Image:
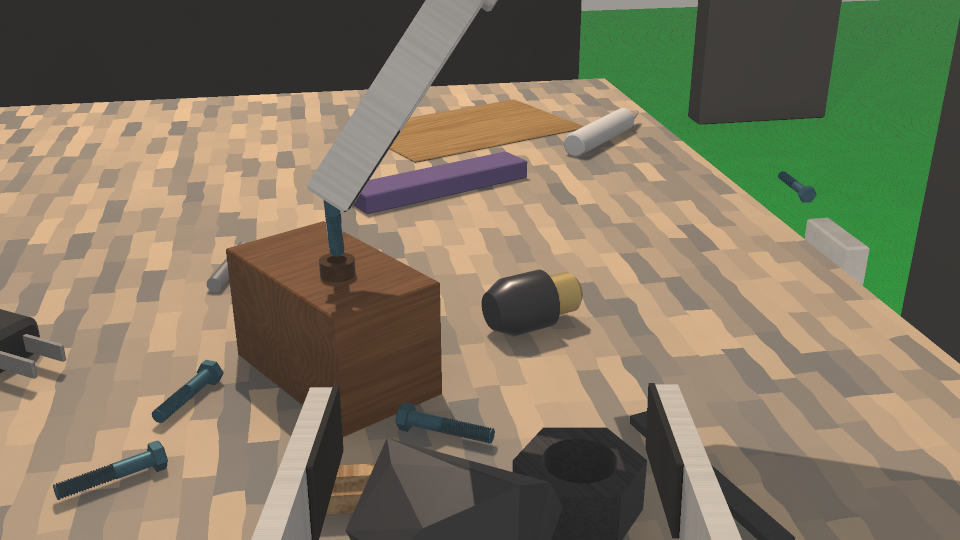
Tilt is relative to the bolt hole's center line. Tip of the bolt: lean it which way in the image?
Left
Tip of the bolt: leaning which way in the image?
Right
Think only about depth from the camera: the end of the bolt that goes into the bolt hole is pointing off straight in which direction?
Away from the camera
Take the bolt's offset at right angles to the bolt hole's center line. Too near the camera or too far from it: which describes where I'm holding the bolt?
Too far from it.
